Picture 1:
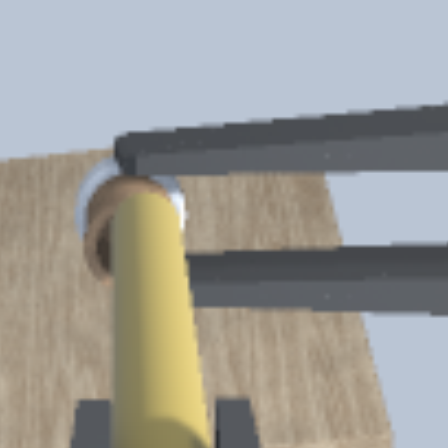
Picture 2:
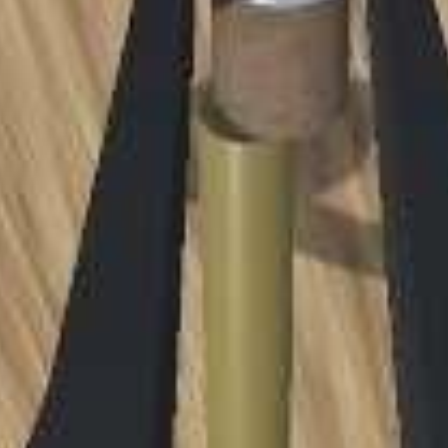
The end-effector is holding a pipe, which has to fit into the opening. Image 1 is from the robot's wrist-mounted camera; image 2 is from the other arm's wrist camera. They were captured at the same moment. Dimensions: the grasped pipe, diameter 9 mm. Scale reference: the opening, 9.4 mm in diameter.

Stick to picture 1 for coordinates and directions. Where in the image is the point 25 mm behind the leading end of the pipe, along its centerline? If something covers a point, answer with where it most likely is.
[150, 277]
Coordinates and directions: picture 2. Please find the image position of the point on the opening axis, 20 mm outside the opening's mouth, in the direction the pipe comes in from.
[279, 241]
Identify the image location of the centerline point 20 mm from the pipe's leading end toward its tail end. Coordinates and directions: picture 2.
[247, 258]
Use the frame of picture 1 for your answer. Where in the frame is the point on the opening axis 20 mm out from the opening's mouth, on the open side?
[133, 290]
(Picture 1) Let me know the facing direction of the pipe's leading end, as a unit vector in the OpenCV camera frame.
[-0.01, -0.24, 0.97]
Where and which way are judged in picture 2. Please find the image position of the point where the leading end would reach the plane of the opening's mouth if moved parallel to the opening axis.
[246, 106]
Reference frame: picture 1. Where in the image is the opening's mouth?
[131, 247]
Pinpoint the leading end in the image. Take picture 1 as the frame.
[146, 224]
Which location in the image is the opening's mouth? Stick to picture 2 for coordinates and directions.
[280, 91]
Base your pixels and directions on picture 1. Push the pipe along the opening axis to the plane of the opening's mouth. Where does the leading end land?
[146, 224]
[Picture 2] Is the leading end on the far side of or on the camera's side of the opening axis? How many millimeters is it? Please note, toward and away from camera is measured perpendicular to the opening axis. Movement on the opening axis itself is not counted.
2 mm to the camera's side
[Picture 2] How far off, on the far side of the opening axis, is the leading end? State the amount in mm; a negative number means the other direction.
-2
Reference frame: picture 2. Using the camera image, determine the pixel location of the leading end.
[246, 107]
